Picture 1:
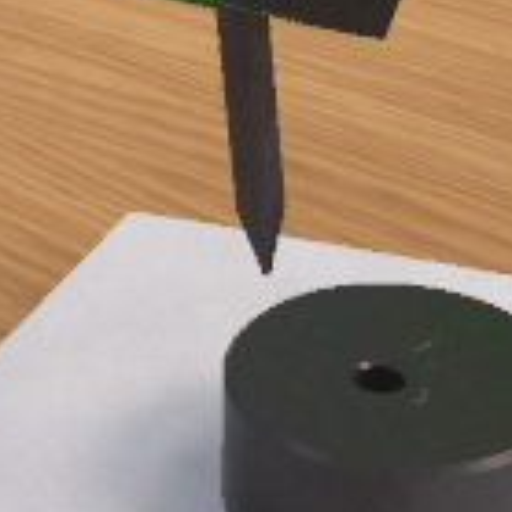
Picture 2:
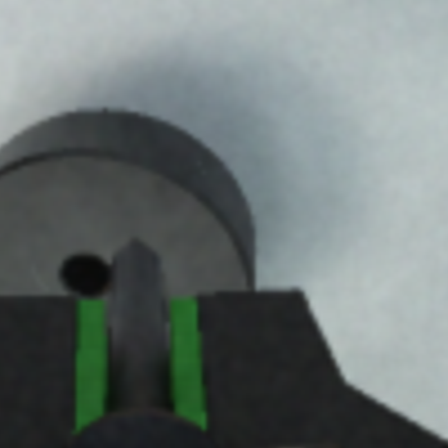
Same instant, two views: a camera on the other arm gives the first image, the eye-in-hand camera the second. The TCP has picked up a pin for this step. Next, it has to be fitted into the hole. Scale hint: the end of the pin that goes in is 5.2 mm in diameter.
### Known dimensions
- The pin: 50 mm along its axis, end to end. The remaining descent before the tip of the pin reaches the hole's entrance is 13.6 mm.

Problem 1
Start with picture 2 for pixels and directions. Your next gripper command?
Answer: Tilt the pin's tail end 5° left and 4° away from the camera, pivoting on its tip. Shift the pin 4.2 mm left and 12.4 mm away from the camera. Then push it straight in.
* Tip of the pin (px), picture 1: [266, 275]
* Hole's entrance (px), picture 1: [379, 376]
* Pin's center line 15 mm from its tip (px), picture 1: [254, 142]
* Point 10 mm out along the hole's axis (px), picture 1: [385, 299]
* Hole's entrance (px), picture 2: [85, 276]
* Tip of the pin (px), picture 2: [135, 241]
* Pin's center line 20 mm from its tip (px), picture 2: [137, 315]
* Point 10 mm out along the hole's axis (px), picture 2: [73, 310]
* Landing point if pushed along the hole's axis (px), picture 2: [147, 198]
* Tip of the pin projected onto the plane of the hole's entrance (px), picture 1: [264, 381]
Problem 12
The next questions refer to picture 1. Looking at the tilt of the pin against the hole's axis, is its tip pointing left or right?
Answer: Right
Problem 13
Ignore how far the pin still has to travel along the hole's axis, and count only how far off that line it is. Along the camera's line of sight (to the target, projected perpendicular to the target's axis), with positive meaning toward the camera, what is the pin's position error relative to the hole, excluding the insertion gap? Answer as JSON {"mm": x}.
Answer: {"mm": 2.3}
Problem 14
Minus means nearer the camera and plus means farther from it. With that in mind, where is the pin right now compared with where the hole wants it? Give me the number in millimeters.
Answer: -2.3 mm
